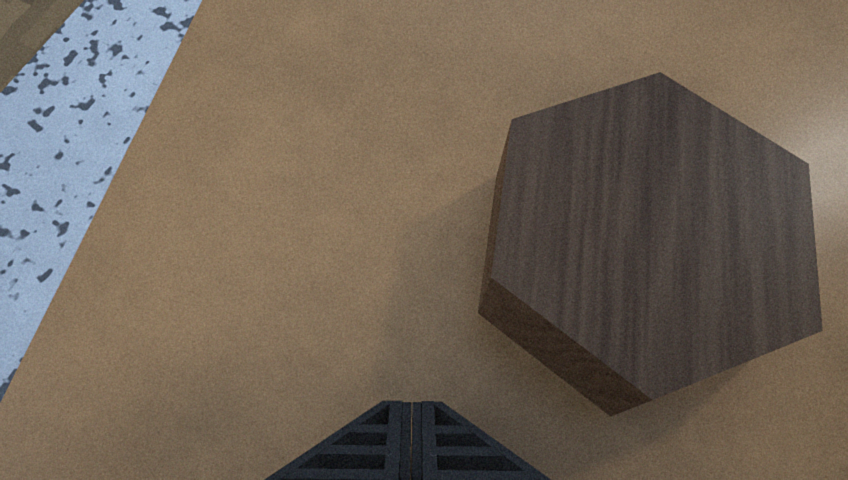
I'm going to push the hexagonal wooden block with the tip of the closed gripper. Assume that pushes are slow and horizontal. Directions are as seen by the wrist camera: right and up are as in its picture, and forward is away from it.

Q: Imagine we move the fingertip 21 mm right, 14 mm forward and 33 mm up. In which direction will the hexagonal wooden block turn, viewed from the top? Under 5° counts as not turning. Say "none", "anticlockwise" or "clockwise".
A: clockwise
